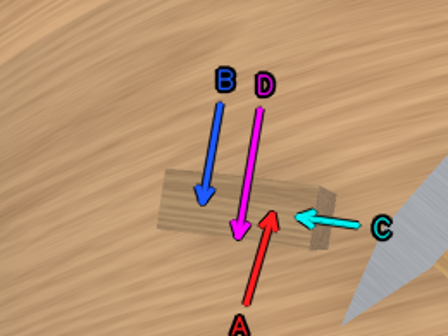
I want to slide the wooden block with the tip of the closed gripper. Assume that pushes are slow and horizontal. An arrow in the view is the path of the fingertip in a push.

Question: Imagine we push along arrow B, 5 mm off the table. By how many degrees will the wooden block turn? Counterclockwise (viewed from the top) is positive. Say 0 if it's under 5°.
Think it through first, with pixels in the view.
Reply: The push goes from [220, 104] to [202, 202].
In the view, it goes mostly down.
The center of mass is at [248, 209]. Projected to the push's height, it's at [259, 211].
The push's line passes left of the center of mass.
Pushing down, left of the center of mass, turns it counterclockwise.
Answer: 29
